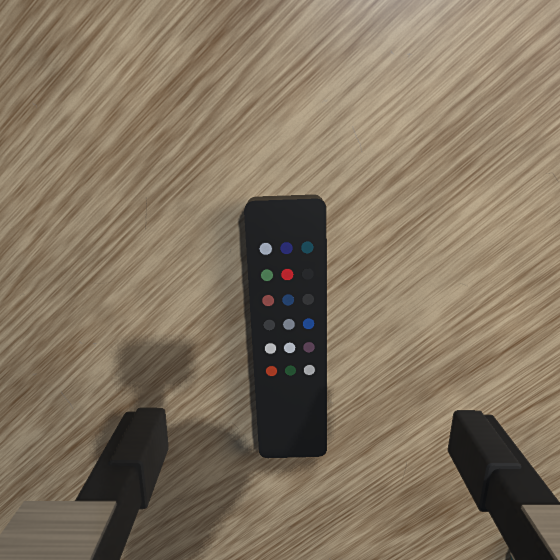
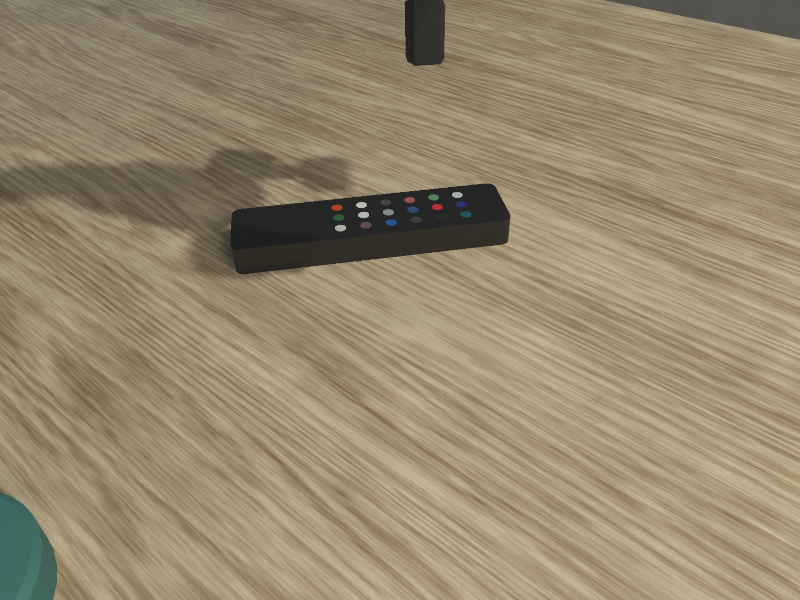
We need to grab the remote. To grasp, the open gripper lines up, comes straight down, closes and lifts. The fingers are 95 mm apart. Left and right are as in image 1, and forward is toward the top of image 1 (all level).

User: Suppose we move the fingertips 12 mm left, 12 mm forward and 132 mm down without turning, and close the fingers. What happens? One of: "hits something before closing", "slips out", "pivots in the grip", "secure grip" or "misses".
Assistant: secure grip

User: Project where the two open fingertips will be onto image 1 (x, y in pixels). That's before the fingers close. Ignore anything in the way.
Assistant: [199, 276] and [352, 277]
